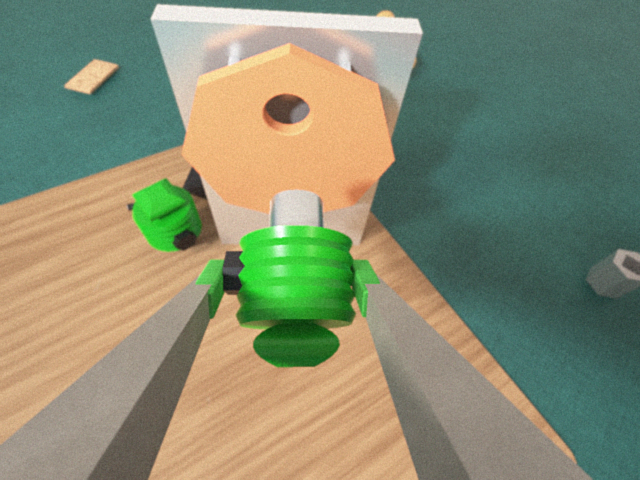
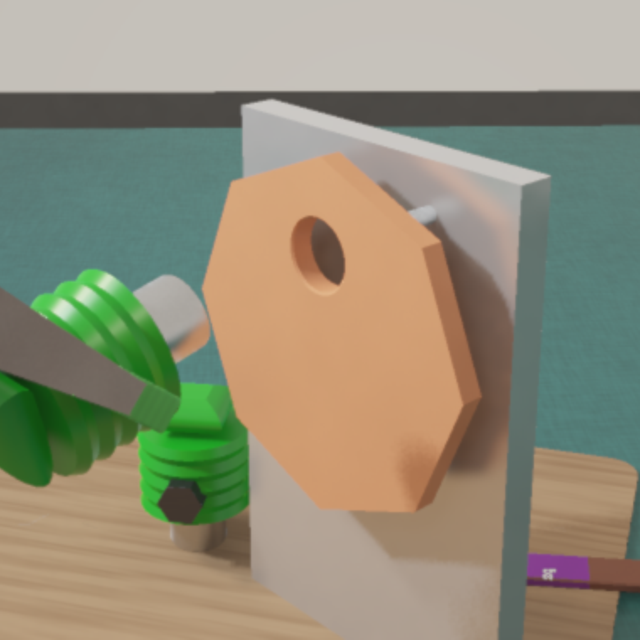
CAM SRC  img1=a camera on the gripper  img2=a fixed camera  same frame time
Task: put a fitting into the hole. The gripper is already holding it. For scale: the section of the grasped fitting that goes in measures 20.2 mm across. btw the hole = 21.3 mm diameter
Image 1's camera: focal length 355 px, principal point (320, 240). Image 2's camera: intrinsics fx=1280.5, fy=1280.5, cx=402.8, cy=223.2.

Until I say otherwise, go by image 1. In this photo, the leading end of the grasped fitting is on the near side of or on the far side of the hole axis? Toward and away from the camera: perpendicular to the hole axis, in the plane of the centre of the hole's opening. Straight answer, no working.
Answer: far side
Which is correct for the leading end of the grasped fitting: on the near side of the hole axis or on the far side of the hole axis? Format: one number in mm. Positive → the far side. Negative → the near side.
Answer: 0.9
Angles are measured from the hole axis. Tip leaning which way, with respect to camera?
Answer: Toward the camera.
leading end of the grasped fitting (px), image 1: (296, 201)
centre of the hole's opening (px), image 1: (287, 115)
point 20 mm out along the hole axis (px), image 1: (286, 147)
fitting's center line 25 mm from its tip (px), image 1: (296, 264)
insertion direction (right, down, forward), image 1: [-0.03, -0.84, 0.54]
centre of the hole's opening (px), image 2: (317, 255)
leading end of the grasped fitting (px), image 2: (184, 309)
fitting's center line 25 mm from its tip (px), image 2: (102, 359)
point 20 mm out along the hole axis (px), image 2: (261, 273)
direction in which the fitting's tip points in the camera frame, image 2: [0.68, -0.43, 0.59]
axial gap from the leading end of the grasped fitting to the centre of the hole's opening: 48.2 mm
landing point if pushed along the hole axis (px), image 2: (328, 263)
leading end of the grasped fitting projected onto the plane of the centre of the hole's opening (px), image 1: (297, 117)
